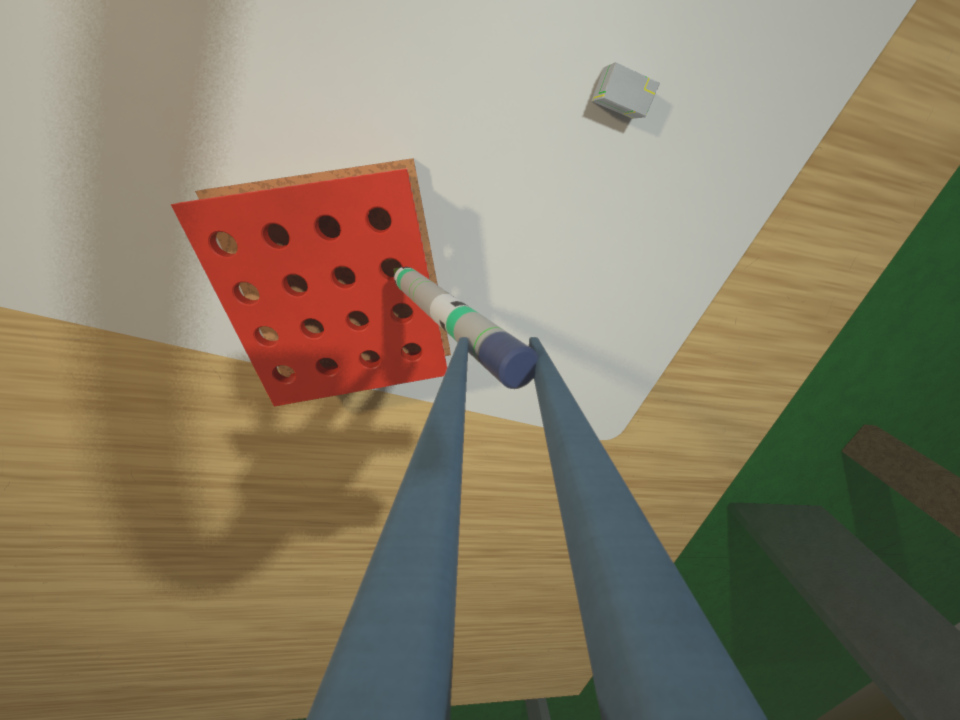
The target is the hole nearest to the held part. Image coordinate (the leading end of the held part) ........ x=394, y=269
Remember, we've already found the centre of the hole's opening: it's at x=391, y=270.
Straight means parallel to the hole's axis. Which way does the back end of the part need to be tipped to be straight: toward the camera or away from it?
The back end needs to be tipped away from the camera.
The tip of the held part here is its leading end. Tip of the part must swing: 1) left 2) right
2
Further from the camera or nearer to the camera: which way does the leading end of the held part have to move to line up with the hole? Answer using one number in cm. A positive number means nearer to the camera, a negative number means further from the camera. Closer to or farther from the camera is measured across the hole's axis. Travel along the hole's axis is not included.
-0.2
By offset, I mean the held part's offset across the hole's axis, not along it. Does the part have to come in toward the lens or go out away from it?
out
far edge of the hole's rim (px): x=388, y=280
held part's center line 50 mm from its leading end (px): x=420, y=289
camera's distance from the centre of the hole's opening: 22.3 cm
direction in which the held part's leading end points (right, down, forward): [-0.42, -0.38, 0.82]
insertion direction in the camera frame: [-0.13, -0.49, 0.86]
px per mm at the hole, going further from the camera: 1.7
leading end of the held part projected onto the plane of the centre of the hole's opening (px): x=394, y=267
